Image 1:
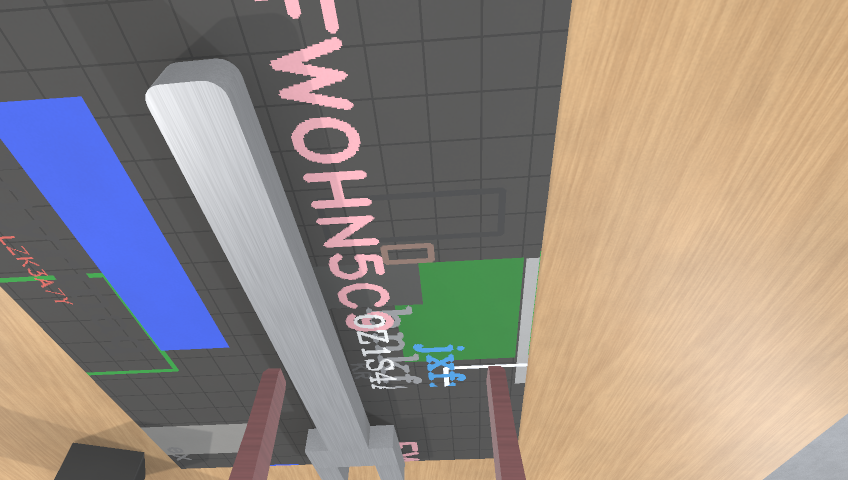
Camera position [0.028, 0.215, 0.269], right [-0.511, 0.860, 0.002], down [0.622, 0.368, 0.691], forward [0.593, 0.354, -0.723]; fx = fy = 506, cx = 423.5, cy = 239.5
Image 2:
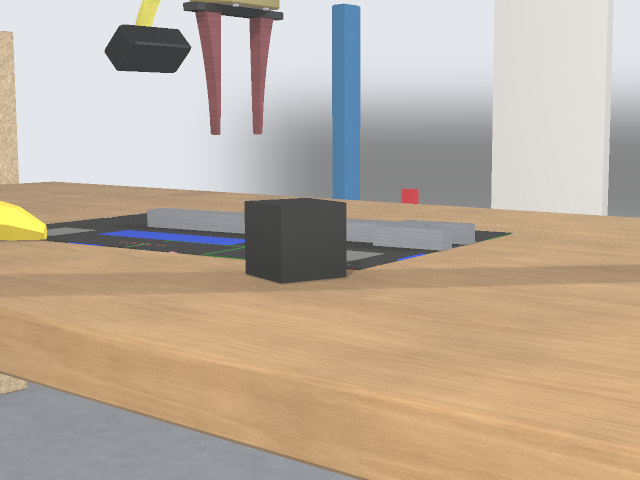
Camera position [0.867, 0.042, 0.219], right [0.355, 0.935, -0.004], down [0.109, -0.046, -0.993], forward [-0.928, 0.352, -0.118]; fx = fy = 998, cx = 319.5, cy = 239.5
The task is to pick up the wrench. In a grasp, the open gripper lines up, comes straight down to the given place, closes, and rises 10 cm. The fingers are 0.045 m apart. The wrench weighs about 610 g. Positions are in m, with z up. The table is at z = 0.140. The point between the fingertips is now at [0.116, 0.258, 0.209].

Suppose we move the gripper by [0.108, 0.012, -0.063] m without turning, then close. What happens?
It's held firmly, and lifts cleanly.
